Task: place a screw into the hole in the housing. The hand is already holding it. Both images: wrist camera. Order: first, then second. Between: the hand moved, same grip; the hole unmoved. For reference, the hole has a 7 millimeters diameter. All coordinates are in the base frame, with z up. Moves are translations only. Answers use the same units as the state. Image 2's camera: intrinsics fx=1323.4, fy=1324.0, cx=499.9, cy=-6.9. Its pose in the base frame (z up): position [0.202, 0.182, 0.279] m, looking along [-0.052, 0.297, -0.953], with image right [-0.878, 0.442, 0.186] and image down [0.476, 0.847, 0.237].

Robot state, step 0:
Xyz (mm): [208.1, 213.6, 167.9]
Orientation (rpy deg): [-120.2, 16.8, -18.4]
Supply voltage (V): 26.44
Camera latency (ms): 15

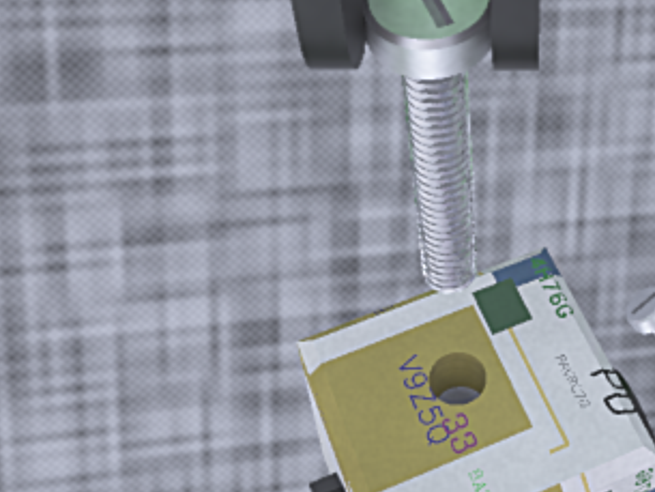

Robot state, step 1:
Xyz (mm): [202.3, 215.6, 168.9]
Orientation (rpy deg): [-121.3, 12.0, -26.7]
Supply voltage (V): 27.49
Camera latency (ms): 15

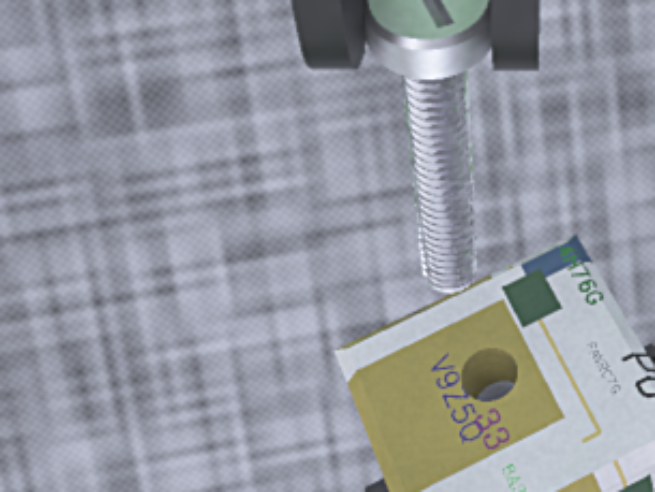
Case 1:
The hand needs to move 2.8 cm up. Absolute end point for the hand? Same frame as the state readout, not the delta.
[202.3, 215.6, 196.9]

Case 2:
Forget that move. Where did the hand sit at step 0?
[208.1, 213.6, 167.9]
